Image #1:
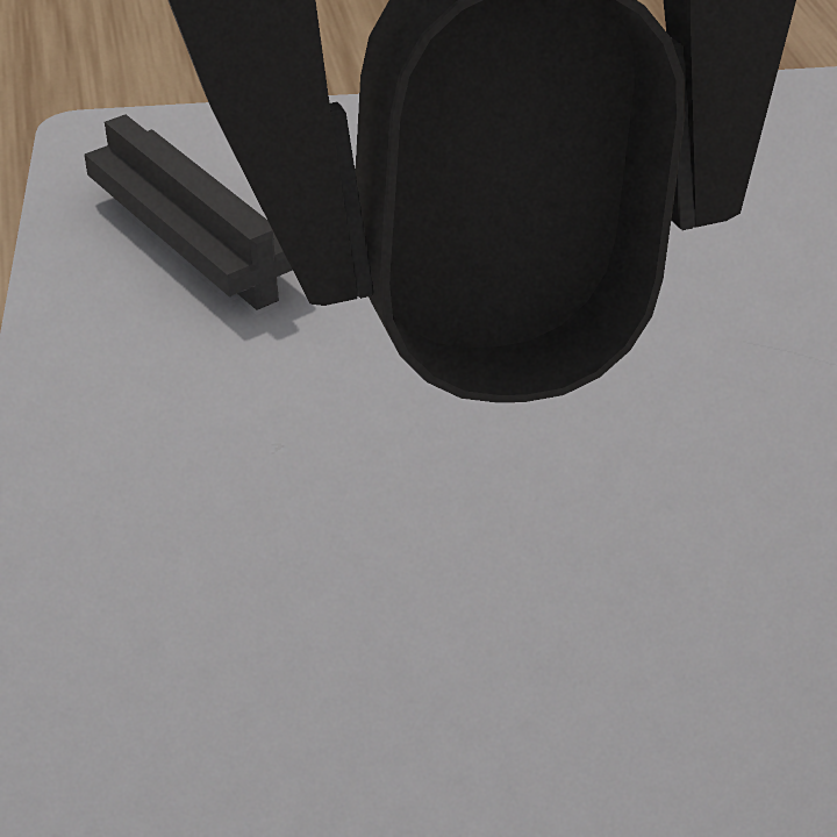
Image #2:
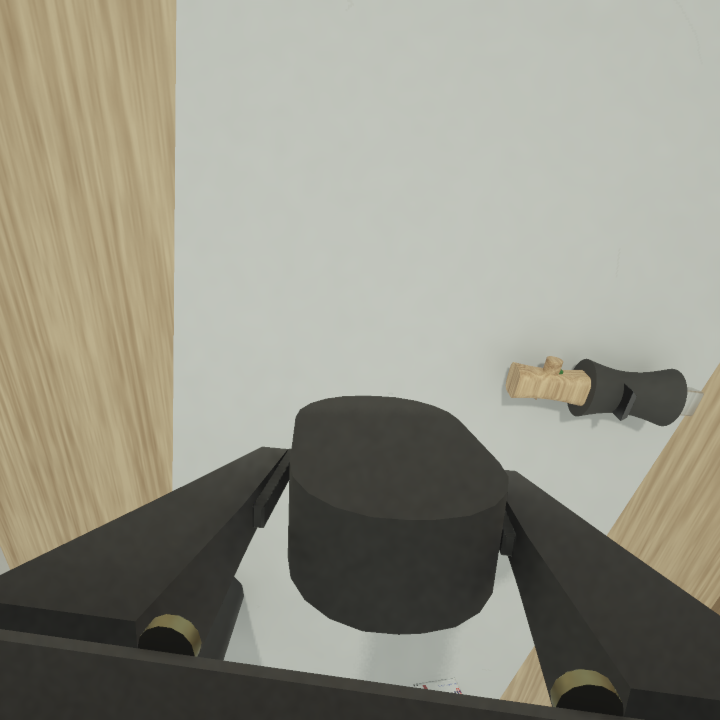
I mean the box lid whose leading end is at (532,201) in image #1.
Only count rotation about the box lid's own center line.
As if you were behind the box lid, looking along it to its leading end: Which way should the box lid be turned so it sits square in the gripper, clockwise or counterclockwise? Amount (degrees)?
12° clockwise
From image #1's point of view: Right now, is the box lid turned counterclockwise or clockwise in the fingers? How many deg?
12° clockwise
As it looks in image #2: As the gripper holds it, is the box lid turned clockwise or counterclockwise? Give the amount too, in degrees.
12° counterclockwise
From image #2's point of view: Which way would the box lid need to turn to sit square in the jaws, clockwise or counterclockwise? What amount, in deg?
12° clockwise
